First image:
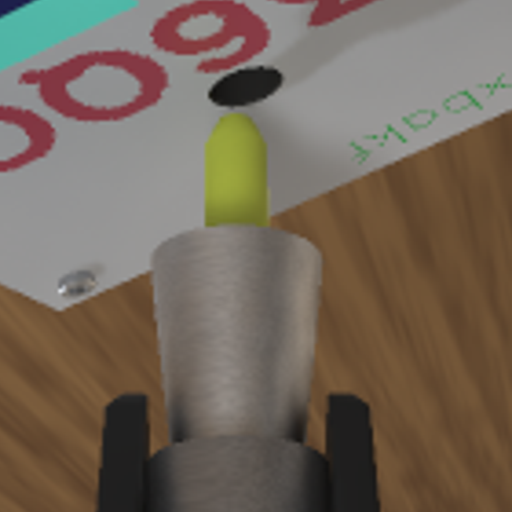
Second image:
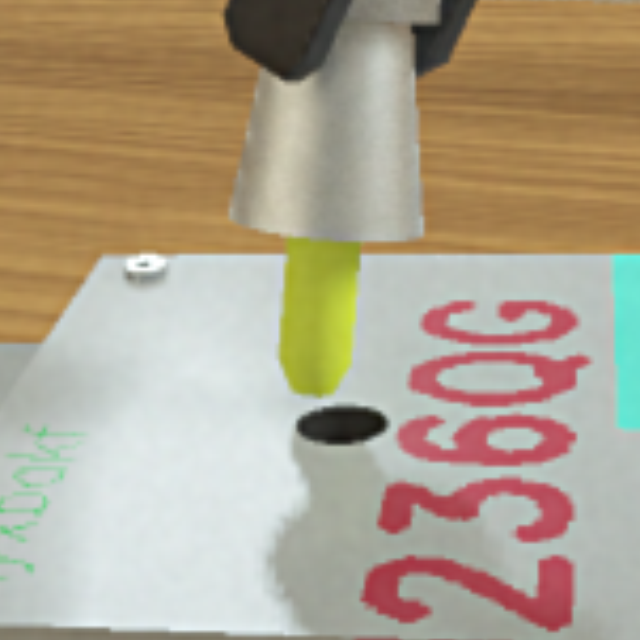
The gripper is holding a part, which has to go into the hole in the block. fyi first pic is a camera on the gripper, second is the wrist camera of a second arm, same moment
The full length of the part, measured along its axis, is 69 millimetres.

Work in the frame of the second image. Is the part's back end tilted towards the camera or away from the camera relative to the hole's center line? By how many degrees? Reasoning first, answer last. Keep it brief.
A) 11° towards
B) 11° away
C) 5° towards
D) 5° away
If it were straight, the part would be seen about 66° from end-on
It's seen about 77° from end-on
Its back end leans 77 - 66 = 11° away from the camera, so its tip points towards the camera
=> B
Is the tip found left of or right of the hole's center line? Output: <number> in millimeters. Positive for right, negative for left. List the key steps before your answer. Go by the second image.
Tip at [312, 391], hole at [342, 424]
Gap along the axis ≈ 1.4 mm
Pushed straight in, it lands at [313, 408]
Its miss has a component of 28.0 px left
Scale that way ≈ 12.94 px/mm
Offset = 28.0 / 12.94 = 2.2 mm
=> -2.2
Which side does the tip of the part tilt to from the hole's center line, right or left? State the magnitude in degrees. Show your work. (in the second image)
Tip at [312, 391]
20 mm back along its center line: [332, 137]
If it were straight, that would be at [296, 146]
The difference has a component of 36.6 px right
At about 13.03 px/mm, that's 36.6 / 13.03 = 2.8 mm
Its back end leans asin(2.8 / 20) = 8° that way, so its tip points left
=> 8° left
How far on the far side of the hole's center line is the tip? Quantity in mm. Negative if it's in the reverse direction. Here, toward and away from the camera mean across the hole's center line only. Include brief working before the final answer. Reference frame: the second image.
The second image: tip at [312, 391], hole at [342, 424]
The first image: tip at [235, 122], hole at [246, 87]
Let g be the gap along the axis, d the offset away from the second image's camera, and s the offset to the right in the second image
s ≈ -2.2 mm
In the second image it looks 2.6 mm out along the axis: 0.91 g + 0.41 d = 2.6
In the first image it looks -1.8 mm across the axis (right is positive): -0.88 d - 0.48 s = -1.8
Solving: g = 1.4 mm, d = 3.2 mm
=> 3.2
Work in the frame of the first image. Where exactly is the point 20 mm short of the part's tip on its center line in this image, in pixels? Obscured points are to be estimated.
[237, 342]
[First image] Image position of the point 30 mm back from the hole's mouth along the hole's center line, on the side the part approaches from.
[332, 426]
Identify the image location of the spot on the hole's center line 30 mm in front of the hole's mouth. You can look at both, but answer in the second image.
[319, 44]
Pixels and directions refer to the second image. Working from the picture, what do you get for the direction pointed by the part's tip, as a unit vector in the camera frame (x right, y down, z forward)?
[-0.08, 1.00, 0.04]
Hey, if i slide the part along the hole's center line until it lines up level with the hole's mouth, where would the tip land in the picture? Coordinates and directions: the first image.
[232, 108]
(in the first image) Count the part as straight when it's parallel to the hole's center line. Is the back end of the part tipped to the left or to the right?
left
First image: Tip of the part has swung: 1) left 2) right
2
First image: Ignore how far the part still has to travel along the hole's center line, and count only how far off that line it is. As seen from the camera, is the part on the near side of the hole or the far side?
far
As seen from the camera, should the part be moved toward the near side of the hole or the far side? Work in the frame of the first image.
near
